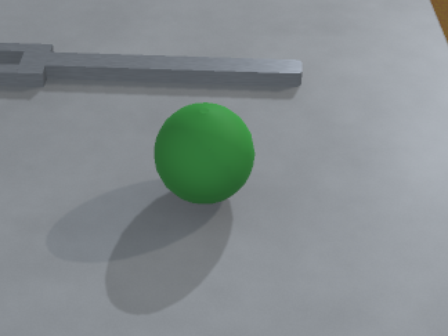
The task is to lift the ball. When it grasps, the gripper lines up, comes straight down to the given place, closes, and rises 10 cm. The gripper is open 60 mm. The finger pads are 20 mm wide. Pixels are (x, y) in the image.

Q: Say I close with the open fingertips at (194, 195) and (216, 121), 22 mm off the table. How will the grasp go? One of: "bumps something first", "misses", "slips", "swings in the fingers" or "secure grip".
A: secure grip
